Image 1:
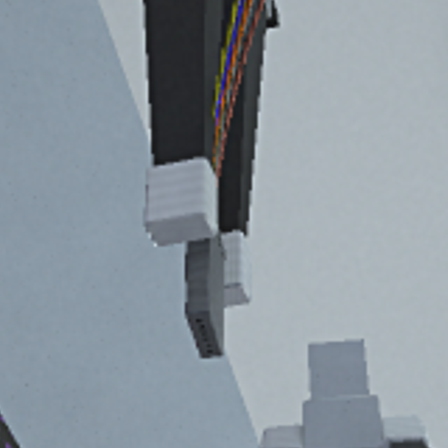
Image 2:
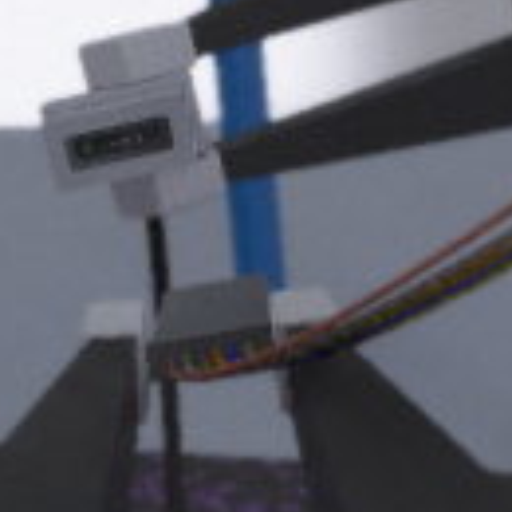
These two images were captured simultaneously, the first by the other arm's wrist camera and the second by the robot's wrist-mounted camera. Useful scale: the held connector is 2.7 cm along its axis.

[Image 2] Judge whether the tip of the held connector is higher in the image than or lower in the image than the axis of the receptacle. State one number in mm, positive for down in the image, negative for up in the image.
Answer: 21.8
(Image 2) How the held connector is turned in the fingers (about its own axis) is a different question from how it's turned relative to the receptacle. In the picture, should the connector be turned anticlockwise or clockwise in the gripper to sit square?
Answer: clockwise
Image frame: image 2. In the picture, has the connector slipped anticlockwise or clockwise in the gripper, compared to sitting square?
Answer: anticlockwise
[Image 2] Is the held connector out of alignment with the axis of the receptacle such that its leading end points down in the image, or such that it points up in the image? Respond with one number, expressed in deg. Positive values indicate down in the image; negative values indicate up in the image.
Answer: -1
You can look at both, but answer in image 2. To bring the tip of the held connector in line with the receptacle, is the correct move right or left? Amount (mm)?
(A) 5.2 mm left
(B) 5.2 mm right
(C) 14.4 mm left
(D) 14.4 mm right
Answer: C
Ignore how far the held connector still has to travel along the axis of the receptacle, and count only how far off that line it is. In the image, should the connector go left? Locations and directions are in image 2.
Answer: Yes
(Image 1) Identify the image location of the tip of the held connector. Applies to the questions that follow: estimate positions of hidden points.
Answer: (204, 336)
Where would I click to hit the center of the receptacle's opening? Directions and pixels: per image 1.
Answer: (337, 370)
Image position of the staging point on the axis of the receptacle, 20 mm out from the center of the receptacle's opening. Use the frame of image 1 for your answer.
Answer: (331, 286)
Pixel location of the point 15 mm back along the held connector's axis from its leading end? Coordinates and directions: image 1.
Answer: (205, 274)
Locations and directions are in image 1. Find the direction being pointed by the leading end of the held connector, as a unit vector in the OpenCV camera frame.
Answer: [0.09, 0.79, -0.60]
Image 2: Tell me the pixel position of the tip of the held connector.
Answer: (218, 295)
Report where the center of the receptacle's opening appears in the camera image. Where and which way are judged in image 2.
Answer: (119, 143)
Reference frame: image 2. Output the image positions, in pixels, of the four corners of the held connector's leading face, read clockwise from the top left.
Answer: (165, 289), (266, 271), (271, 301), (171, 319)
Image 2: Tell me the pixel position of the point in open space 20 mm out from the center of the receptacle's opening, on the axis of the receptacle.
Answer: (109, 164)
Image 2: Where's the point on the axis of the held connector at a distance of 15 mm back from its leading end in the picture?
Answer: (214, 325)
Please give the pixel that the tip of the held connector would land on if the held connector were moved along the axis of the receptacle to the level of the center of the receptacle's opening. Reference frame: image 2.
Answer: (218, 288)
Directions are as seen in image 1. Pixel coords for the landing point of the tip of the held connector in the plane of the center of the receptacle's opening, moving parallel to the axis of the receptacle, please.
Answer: (204, 355)
